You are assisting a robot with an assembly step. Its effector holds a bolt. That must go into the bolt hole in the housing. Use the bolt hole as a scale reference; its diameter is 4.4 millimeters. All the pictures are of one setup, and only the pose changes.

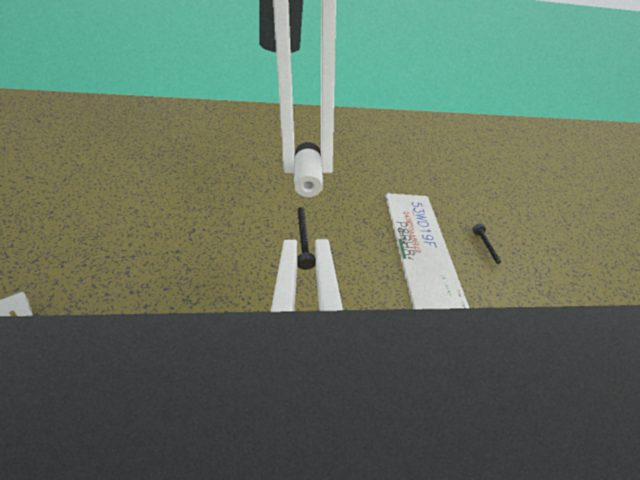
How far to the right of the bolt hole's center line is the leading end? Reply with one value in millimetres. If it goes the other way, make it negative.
-3.2

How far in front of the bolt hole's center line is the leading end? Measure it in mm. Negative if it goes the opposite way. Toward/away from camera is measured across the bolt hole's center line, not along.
-3.7

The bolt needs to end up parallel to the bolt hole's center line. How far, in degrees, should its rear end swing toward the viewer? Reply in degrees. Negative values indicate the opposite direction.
4

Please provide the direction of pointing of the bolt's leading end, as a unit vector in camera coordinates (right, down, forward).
[-0.11, -0.77, 0.62]

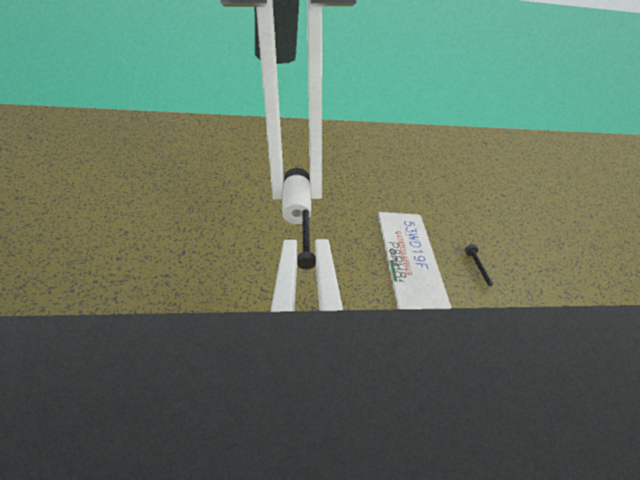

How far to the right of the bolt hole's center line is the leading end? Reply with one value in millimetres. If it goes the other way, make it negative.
3.8

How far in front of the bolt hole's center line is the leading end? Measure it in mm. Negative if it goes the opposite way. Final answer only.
2.1

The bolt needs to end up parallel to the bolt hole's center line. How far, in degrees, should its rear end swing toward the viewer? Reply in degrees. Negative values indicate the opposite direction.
0

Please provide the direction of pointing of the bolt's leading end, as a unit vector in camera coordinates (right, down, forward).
[-0.03, -0.73, 0.68]

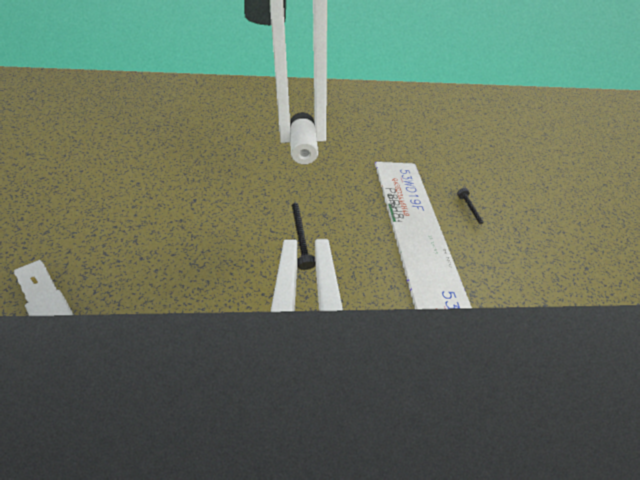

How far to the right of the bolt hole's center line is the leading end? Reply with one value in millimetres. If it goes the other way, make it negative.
-5.4

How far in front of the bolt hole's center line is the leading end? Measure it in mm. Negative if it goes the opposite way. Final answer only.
-1.0

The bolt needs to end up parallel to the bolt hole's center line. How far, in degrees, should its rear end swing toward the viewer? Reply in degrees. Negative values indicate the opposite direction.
10

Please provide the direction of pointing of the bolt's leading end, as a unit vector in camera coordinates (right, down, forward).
[-0.19, -0.85, 0.49]

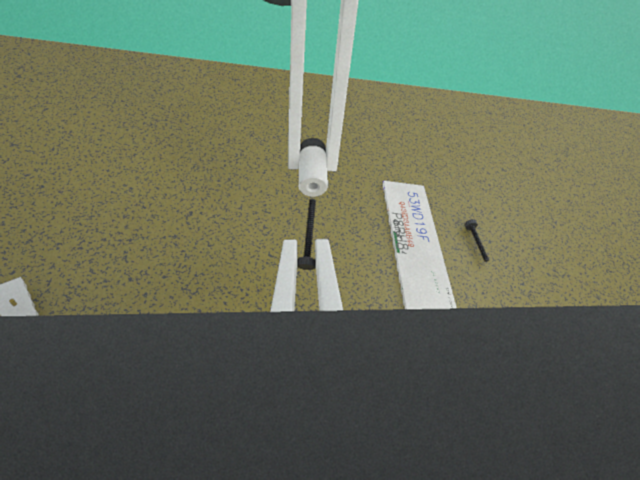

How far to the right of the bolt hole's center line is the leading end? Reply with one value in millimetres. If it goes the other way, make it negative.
-0.2

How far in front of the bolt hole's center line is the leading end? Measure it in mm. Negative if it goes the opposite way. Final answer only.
3.8

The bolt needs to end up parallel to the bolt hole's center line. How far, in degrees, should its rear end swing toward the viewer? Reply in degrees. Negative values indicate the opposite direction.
13

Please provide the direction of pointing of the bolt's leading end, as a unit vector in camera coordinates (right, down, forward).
[0.08, -0.92, 0.37]

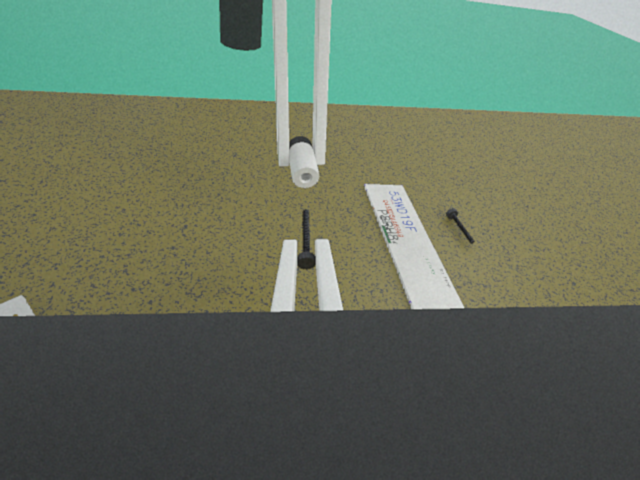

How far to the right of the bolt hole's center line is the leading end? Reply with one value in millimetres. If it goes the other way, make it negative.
-2.8

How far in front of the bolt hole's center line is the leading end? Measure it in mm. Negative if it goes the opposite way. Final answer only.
-1.1

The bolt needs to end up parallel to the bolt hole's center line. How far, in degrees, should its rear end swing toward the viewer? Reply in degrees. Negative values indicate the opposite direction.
-1

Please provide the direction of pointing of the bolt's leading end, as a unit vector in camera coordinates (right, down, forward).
[-0.03, -0.73, 0.68]
